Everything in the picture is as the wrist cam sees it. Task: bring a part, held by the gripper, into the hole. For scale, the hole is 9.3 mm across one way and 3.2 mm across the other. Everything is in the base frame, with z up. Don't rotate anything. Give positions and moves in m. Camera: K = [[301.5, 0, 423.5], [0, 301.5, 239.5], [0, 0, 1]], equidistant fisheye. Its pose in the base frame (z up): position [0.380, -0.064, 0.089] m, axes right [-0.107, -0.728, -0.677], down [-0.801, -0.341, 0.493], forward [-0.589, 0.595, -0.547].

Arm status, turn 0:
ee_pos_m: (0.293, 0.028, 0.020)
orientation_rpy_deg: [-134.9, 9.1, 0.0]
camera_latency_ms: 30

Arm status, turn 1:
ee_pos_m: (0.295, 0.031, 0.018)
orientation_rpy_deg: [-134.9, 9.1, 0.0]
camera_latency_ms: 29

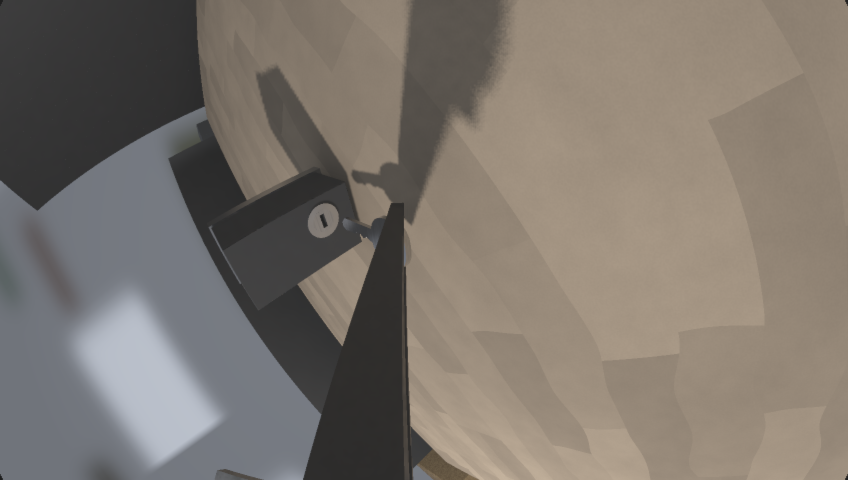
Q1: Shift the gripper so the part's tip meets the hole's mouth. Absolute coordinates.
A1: (0.294, 0.047, 0.024)
